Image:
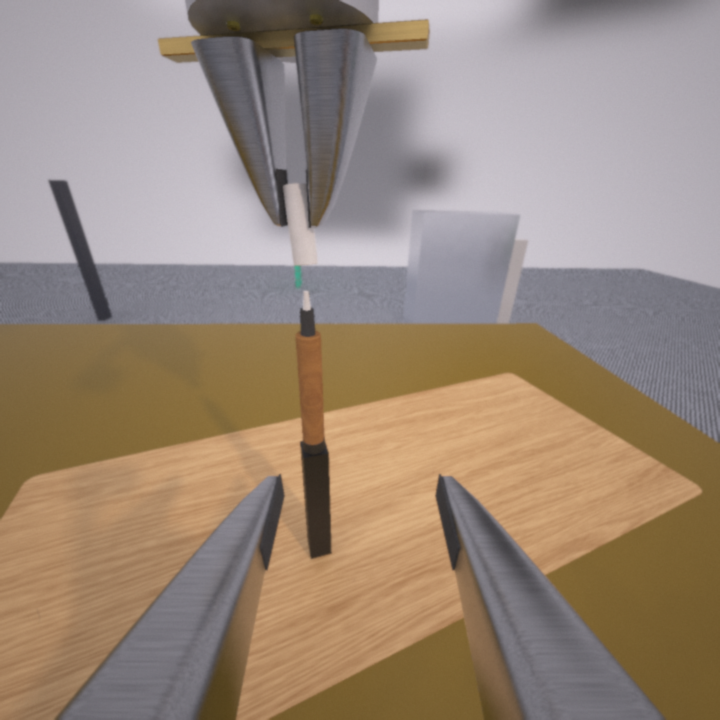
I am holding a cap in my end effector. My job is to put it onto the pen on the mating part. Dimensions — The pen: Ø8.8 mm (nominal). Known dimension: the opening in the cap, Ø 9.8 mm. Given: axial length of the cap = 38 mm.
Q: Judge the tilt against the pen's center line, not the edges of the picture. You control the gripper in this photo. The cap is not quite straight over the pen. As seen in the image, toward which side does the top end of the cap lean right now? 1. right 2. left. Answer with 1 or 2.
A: 2

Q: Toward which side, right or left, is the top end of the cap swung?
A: left

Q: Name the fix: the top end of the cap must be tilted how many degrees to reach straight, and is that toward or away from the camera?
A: 7 degrees toward the camera

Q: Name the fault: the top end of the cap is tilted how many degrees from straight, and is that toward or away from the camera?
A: 7 degrees away from the camera
